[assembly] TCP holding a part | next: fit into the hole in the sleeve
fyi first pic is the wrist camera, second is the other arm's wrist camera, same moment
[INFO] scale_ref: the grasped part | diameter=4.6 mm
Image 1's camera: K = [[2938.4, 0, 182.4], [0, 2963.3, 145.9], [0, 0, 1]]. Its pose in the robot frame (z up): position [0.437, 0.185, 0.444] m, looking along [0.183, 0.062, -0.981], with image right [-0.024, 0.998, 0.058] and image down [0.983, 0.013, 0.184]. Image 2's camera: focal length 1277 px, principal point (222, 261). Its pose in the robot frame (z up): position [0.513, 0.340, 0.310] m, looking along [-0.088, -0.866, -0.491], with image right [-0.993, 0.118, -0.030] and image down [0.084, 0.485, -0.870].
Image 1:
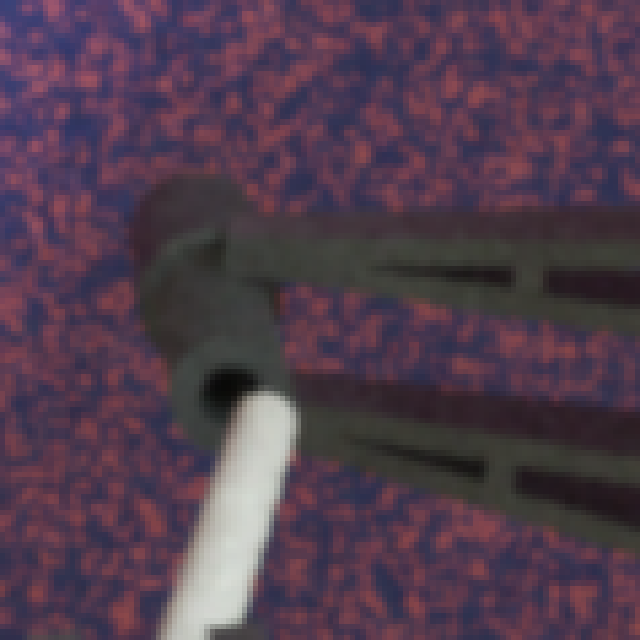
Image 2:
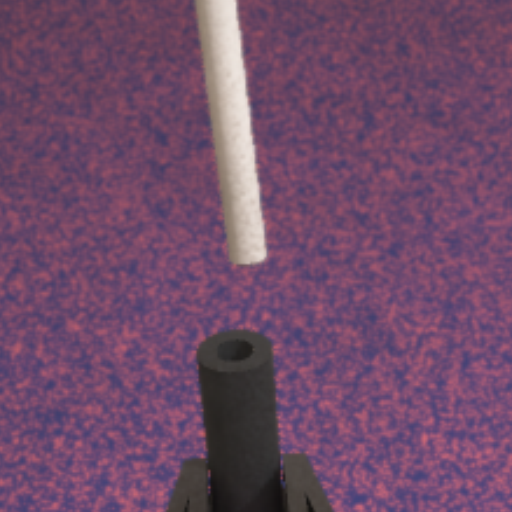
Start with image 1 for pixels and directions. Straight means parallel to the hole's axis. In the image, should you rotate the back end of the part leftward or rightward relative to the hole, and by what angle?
Rightward, 11°
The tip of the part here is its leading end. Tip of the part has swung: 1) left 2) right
2
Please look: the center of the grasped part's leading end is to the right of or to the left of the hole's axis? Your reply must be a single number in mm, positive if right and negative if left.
2.2
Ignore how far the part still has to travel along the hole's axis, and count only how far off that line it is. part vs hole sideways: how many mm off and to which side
2.2 mm, right
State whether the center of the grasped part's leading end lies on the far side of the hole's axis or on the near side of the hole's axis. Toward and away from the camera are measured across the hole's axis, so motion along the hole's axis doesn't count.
Near side
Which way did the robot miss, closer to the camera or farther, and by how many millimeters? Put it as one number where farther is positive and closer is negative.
-2.1 mm
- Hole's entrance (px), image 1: (230, 395)
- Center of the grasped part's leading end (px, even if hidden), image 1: (266, 421)
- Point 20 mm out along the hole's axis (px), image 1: (249, 482)
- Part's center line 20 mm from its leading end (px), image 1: (233, 522)
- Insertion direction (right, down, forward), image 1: [-0.05, -0.23, 0.97]
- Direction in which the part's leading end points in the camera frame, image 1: [0.14, -0.25, 0.96]
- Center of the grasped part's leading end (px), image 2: (248, 261)
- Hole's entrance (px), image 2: (234, 350)
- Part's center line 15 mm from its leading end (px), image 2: (233, 142)
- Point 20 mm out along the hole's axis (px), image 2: (222, 212)
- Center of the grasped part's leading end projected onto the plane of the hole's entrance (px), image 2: (255, 354)
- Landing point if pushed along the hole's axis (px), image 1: (252, 364)
